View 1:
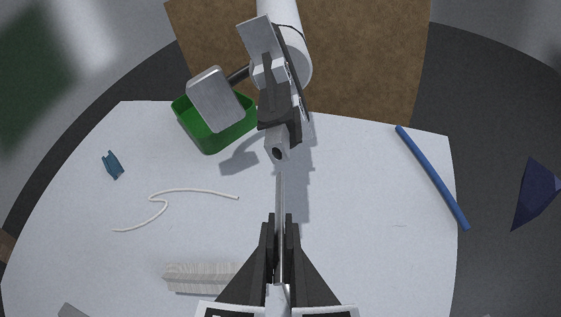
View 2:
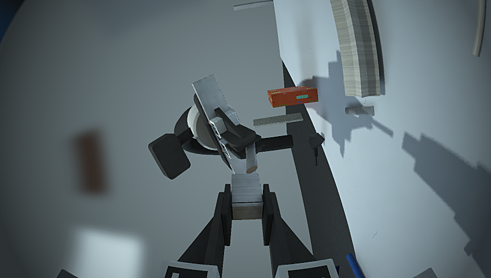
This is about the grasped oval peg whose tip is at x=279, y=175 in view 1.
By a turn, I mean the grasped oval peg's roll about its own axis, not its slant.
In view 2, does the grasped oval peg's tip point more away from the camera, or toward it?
toward
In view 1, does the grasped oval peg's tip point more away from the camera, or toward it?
away
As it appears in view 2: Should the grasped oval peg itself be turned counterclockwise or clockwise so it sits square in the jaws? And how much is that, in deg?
clockwise, 16.4 deg
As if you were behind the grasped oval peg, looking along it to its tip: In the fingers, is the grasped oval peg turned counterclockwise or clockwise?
clockwise
